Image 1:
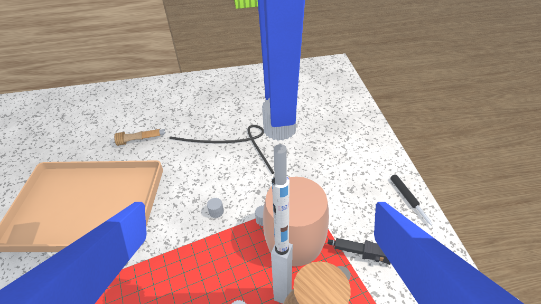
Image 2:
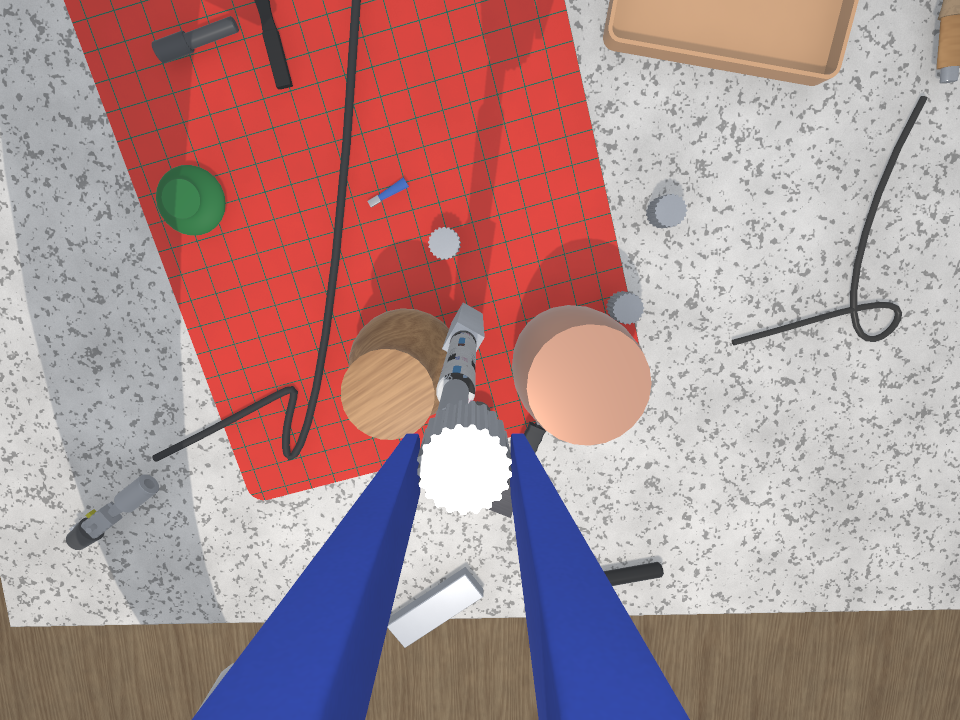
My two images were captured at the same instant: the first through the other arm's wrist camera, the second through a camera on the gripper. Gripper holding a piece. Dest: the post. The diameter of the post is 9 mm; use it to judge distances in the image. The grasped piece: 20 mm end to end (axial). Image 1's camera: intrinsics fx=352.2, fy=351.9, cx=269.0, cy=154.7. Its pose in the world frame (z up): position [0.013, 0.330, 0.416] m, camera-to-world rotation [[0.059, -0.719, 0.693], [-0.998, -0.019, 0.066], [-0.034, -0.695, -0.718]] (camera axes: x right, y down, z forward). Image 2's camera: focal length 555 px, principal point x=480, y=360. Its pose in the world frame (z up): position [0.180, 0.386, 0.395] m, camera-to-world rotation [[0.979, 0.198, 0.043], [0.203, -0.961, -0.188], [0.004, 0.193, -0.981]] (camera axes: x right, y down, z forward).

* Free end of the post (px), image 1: x=280, y=148
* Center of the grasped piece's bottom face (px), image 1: x=279, y=129
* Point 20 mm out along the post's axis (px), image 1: x=279, y=126
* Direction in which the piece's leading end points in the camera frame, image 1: [0.04, 0.70, 0.71]
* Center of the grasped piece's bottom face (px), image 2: x=465, y=440
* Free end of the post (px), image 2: x=451, y=422
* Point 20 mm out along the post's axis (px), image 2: x=447, y=446
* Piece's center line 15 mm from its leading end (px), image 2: x=464, y=462
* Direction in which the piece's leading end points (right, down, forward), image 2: [-0.01, -0.19, 0.98]
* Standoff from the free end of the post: 13.5 mm
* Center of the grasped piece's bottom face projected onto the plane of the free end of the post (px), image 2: x=466, y=424
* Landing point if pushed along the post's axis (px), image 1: x=280, y=144

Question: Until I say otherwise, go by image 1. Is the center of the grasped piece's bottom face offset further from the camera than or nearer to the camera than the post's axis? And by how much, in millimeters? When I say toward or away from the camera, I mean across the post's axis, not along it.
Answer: Further, 4.4 mm

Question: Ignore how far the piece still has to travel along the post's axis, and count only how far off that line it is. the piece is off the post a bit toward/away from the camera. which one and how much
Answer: away, 4.4 mm
